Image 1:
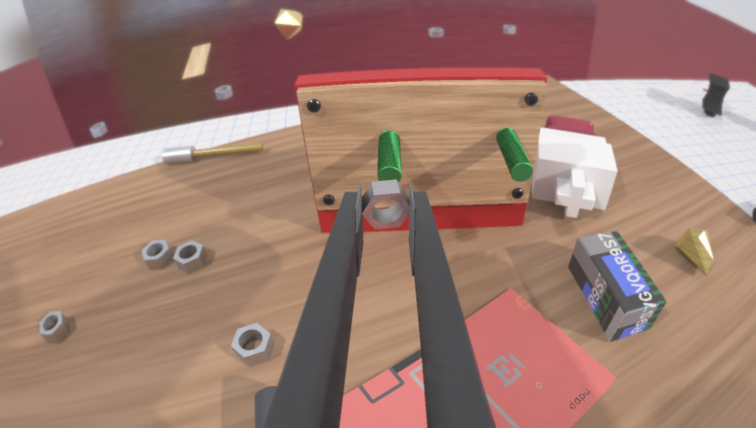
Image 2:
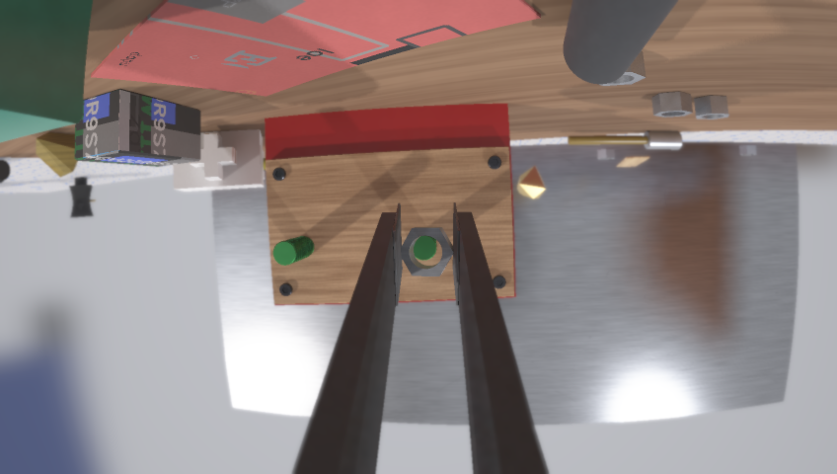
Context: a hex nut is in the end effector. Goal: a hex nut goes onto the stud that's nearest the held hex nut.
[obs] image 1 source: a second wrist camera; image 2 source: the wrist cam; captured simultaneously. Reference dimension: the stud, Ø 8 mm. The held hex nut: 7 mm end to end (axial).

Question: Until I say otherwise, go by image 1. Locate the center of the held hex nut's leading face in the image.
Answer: (384, 197)

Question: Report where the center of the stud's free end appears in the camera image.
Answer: (389, 176)

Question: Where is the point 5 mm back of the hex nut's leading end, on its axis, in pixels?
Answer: (386, 207)

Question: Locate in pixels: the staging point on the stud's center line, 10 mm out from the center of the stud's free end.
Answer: (389, 195)

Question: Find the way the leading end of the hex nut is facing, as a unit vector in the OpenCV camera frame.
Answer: [-0.11, -0.62, 0.77]

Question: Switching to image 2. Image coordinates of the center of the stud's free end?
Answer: (423, 247)

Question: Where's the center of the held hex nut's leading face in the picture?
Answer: (429, 249)

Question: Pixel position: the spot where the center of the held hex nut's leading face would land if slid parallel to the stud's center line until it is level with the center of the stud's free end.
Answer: (429, 246)

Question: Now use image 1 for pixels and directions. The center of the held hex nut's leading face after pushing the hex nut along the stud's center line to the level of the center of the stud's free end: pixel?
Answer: (384, 177)

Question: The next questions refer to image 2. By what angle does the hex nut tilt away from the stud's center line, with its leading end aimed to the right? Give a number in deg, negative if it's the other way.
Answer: 8

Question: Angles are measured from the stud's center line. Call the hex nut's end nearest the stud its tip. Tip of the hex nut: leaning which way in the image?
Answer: Right

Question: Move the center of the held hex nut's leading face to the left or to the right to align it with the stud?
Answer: Left

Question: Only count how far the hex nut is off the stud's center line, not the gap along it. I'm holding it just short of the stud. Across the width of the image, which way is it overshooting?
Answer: To the right.

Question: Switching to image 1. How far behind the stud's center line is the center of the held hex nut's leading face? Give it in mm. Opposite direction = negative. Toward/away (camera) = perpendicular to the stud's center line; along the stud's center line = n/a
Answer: 0.4
